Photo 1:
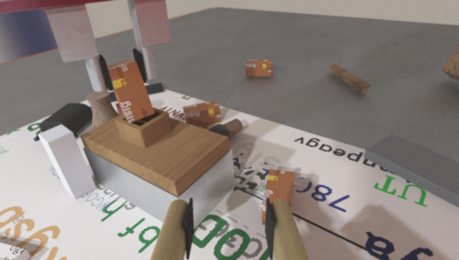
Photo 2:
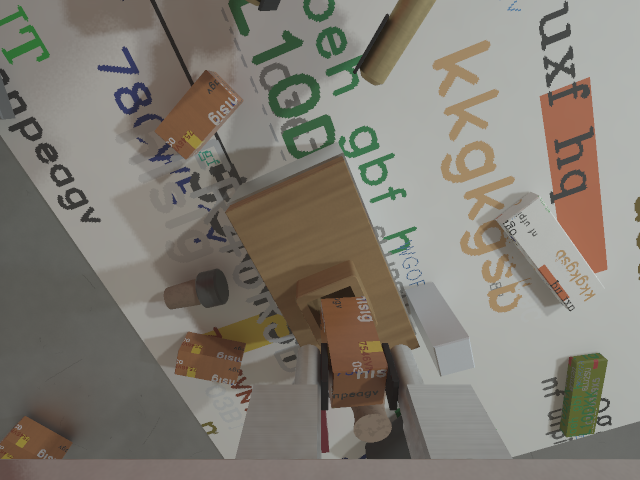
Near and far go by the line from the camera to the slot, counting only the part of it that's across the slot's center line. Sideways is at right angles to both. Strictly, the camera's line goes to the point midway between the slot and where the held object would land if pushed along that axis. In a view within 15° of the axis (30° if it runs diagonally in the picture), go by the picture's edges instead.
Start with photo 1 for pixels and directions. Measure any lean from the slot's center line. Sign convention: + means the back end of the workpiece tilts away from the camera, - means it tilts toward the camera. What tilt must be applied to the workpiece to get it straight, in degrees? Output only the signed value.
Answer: -7

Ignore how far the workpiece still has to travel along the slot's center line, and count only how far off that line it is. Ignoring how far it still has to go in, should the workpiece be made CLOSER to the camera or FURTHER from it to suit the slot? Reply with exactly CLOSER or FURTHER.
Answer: FURTHER

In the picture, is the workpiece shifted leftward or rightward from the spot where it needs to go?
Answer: It's shifted leftward.

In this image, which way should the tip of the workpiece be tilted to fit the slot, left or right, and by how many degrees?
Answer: Left, 5 degrees

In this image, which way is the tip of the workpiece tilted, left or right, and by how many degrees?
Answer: Right, 5 degrees

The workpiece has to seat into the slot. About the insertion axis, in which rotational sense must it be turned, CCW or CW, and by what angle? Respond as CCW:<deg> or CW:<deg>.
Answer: CCW:24
